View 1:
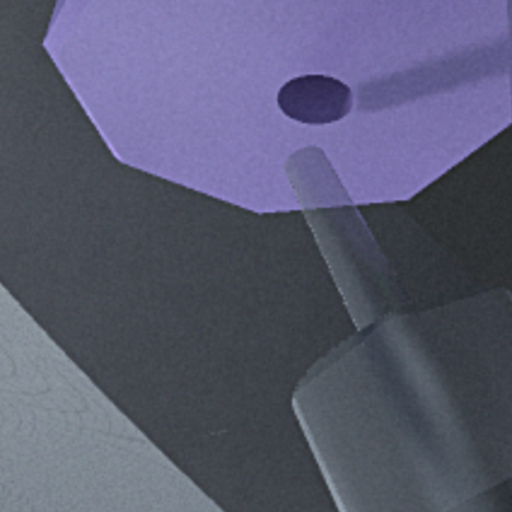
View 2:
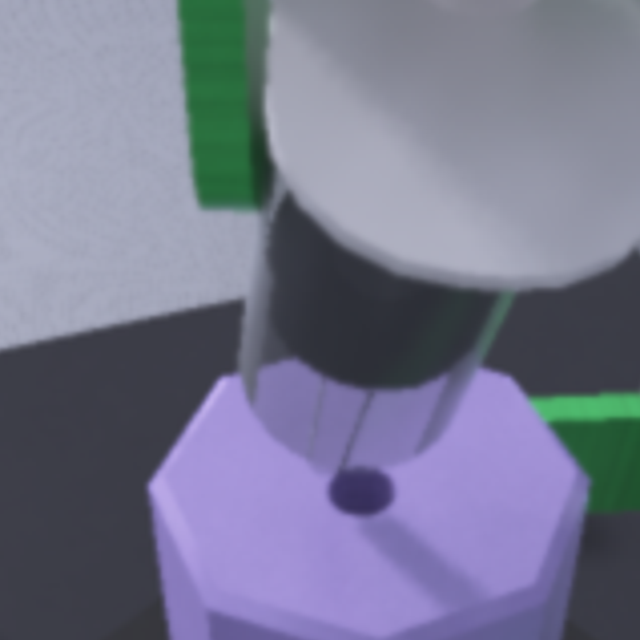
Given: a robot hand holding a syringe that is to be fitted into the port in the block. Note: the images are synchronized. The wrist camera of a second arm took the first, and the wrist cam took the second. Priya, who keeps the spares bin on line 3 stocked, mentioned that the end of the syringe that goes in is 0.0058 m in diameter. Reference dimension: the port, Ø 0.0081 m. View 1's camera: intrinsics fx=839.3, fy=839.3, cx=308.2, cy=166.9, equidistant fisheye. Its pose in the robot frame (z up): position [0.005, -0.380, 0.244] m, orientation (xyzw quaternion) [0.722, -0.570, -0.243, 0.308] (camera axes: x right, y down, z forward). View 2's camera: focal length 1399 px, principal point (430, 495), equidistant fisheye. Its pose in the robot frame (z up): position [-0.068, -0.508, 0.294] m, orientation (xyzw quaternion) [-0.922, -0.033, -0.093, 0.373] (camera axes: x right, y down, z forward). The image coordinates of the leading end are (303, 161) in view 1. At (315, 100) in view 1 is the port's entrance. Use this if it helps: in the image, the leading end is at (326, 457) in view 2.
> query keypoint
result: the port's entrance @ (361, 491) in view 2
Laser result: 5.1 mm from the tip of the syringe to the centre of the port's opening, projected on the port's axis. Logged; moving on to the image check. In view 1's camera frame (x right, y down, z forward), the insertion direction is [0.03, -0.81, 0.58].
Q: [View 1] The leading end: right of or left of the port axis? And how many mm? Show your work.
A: Leading end at (303, 161), port at (315, 100)
Gap along the axis ≈ 5.1 mm
Pushed straight in, it lands at (305, 123)
Its miss has a component of 9.0 px left
Scale that way ≈ 9.32 px/mm
Offset = 9.0 / 9.32 = 1.0 mm
Answer: 1.0 mm left
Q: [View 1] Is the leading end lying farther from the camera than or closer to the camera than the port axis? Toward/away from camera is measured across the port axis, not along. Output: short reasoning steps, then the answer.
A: View 1: leading end at (303, 161), port at (315, 100)
View 2: leading end at (326, 457), port at (361, 491)
Let g be the gap along the axis, d the offset away from view 1's camera, and s the offset to the right in view 1
s ≈ -1.0 mm
In view 1 it looks 6.5 mm out along the axis: 0.76 g + 0.64 d = 6.5
In view 2 it looks -4.1 mm across the axis (right is positive): -0.98 d + 0.2 s = -4.1
Solving: g = 5.2 mm, d = 4.0 mm
Answer: farther
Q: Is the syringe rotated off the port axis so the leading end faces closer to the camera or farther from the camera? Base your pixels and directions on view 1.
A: farther
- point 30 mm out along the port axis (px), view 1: (305, 368)
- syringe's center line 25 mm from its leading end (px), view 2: (354, 362)
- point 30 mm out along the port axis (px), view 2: (366, 284)
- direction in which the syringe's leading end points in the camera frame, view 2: [-0.18, 0.34, 0.92]
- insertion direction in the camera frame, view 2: [-0.05, 0.69, 0.72]
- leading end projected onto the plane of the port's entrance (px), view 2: (326, 489)
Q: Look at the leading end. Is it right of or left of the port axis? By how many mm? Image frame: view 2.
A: 4.1 mm left
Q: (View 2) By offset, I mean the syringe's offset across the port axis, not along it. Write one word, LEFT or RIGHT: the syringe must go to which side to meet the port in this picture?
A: RIGHT
